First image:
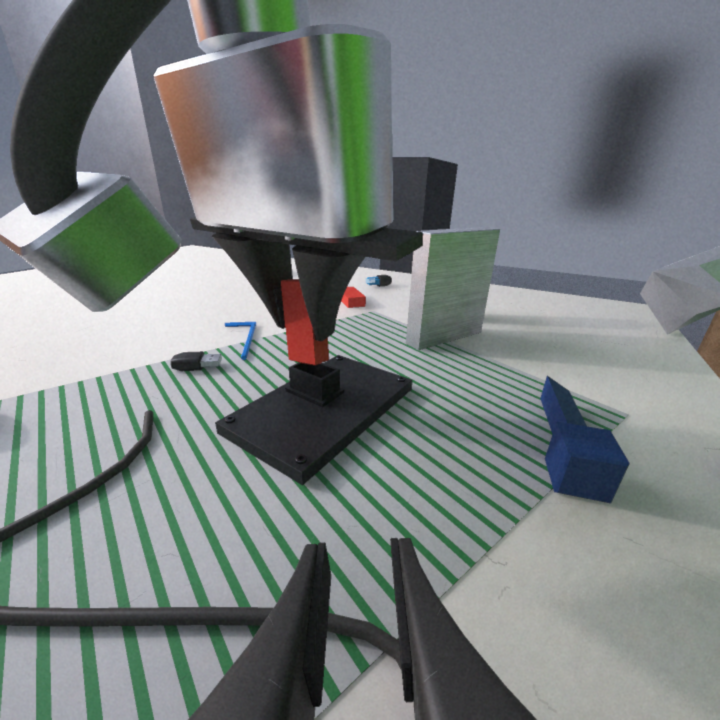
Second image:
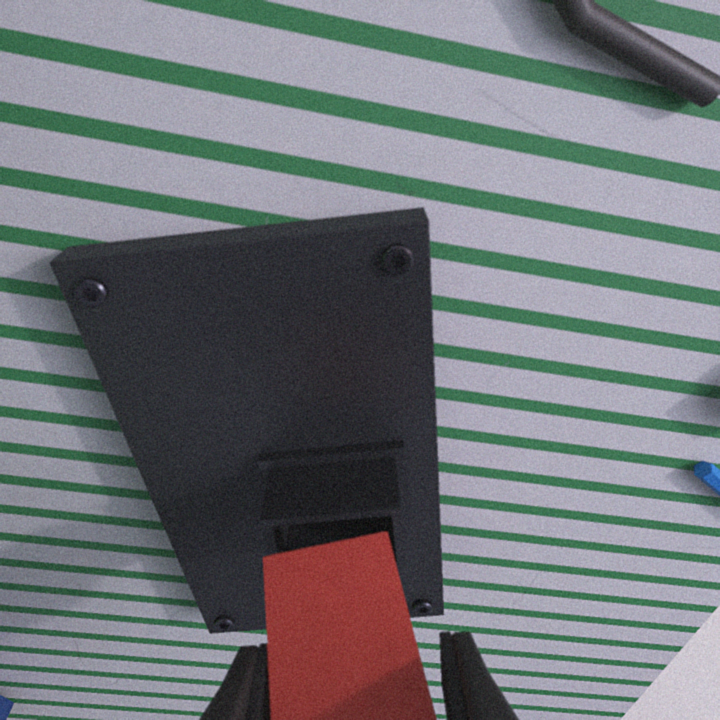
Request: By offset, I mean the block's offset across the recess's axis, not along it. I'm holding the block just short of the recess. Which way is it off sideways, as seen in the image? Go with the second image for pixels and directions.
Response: Left.
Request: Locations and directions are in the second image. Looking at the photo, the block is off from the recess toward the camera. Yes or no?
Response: Yes
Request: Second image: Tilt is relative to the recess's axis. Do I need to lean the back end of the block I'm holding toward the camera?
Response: Yes.
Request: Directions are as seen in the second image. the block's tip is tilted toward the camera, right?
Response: yes
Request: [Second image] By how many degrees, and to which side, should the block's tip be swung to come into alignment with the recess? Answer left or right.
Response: 10 degrees, right
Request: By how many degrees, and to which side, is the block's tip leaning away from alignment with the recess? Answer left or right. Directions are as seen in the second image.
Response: 10 degrees, left
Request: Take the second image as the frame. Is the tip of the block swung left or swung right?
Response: It's swung left.
